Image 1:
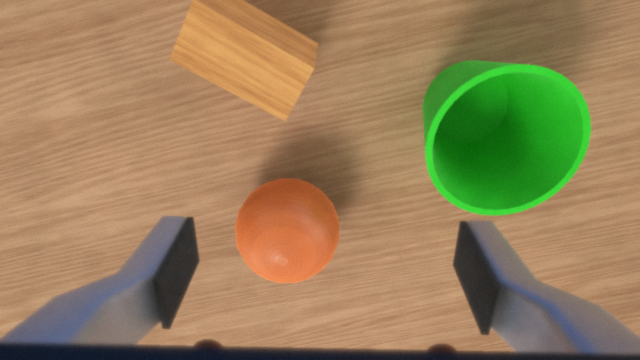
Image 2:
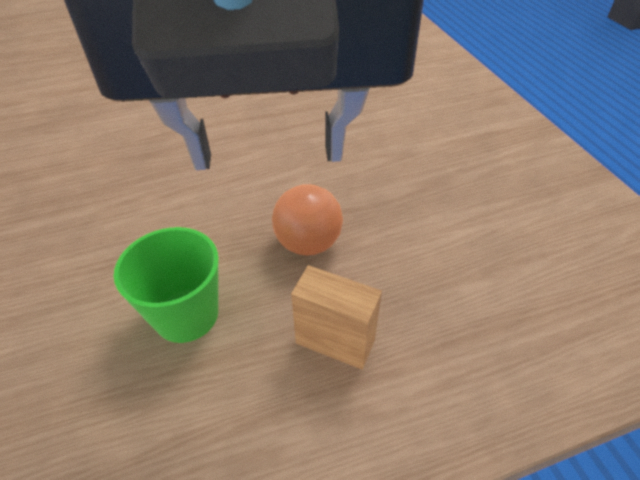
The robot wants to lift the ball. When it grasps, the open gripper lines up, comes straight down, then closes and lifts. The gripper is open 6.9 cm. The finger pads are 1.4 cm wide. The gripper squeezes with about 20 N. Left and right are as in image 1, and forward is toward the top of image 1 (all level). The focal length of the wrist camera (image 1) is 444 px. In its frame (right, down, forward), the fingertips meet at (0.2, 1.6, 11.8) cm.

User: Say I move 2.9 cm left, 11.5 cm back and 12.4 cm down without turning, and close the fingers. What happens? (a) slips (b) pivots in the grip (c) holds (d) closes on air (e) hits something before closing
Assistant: a

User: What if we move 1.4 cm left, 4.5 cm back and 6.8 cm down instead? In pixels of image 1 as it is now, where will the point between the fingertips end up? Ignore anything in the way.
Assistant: (294, 240)

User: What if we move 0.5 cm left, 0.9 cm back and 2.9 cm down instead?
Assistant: (312, 214)

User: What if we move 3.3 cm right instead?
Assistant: (452, 242)

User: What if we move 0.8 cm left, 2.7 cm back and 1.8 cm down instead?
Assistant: (301, 278)

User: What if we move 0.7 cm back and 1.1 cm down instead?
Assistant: (326, 240)

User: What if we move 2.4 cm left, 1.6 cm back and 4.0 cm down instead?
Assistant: (259, 213)

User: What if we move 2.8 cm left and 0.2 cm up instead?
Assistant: (221, 244)

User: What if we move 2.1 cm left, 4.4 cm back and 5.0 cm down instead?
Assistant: (274, 261)
